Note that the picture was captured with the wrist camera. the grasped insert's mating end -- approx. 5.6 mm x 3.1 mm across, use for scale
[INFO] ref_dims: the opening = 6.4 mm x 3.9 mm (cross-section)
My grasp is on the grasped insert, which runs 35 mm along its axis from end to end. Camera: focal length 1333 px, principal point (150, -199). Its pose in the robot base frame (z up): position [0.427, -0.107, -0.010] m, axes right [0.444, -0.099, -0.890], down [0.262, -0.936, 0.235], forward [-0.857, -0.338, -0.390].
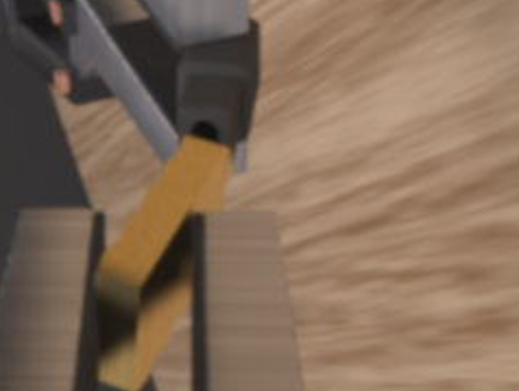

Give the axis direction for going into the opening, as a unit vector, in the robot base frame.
[-0.80, 0.00, -0.60]

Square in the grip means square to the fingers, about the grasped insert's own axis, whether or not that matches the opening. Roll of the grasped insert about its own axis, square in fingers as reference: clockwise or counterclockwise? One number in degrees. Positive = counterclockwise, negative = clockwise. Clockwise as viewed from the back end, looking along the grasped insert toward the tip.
-3

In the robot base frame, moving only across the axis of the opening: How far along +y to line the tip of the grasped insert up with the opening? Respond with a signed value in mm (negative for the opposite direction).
0.2

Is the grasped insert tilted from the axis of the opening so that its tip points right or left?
right

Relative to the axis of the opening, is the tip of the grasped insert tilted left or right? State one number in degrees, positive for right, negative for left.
12

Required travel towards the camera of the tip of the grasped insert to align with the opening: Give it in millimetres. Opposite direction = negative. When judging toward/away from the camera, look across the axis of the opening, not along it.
-0.6

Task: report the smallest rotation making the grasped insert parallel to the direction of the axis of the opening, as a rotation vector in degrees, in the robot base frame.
[1, 12, -2]

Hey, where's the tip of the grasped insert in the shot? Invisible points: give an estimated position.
(222, 162)

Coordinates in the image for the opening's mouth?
(204, 140)

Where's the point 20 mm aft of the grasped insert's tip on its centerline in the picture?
(165, 252)

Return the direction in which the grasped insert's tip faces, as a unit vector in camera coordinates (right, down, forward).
[0.39, -0.32, 0.87]

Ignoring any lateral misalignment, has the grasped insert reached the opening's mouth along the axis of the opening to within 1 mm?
no

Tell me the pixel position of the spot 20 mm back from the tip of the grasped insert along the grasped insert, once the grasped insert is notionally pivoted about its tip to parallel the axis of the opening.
(200, 261)

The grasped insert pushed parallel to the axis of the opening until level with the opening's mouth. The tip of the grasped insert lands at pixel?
(226, 142)
